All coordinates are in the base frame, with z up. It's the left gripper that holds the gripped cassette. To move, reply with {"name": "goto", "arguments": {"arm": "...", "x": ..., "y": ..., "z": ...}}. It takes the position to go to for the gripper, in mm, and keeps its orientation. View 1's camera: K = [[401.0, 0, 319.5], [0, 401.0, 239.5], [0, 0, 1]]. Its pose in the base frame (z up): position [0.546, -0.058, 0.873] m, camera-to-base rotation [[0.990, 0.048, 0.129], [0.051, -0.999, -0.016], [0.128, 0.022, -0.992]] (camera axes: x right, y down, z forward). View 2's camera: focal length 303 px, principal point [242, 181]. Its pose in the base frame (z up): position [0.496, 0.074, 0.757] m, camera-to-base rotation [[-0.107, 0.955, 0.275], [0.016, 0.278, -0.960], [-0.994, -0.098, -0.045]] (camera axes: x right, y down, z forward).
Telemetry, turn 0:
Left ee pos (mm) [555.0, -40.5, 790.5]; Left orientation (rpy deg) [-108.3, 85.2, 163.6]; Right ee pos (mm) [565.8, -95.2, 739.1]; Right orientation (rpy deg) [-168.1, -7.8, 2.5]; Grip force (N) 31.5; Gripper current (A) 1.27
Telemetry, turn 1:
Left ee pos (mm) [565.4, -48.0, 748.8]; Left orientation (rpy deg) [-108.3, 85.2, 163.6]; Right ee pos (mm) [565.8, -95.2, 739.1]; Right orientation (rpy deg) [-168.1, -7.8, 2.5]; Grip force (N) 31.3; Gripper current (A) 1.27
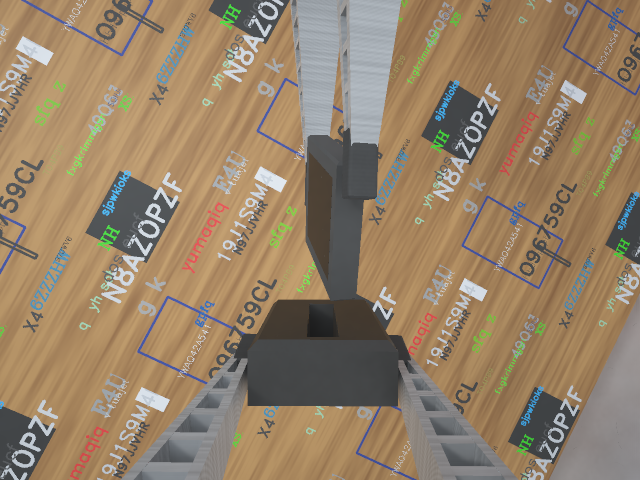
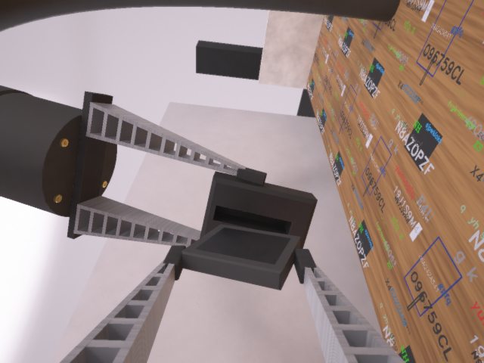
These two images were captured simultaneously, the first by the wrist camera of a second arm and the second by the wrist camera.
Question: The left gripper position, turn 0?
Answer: [555.0, -40.5, 790.5]
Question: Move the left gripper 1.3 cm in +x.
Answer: {"name": "goto", "arguments": {"arm": "left", "x": 578.4, "y": -48.0, "z": 748.8}}
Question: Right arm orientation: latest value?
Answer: [-168.1, -7.8, 2.5]
